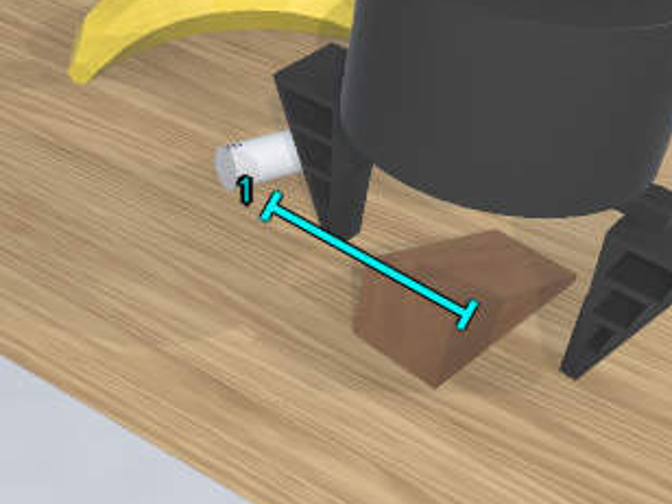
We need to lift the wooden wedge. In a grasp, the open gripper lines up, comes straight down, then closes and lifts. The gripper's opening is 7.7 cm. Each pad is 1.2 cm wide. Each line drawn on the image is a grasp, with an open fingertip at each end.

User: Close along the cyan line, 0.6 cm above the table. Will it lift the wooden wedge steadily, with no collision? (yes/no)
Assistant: no
